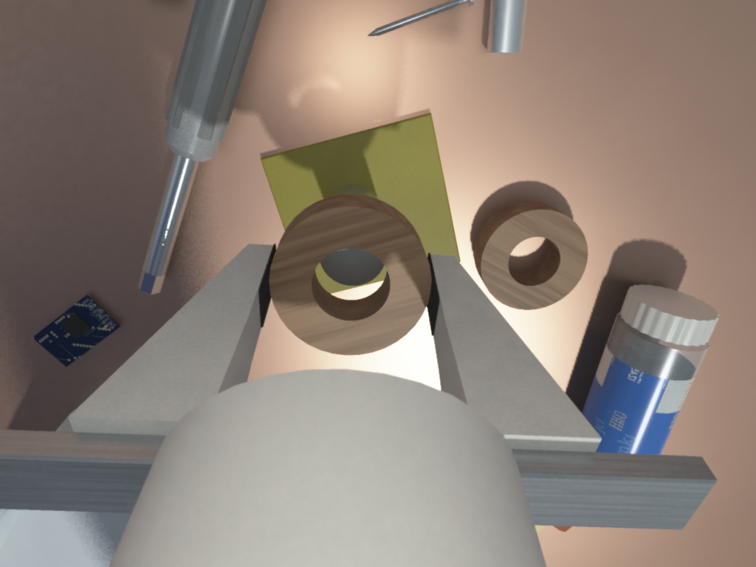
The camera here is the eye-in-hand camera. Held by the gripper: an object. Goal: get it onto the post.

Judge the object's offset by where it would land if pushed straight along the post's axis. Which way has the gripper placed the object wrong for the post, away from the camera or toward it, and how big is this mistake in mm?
Away from the camera, 1.0 mm.
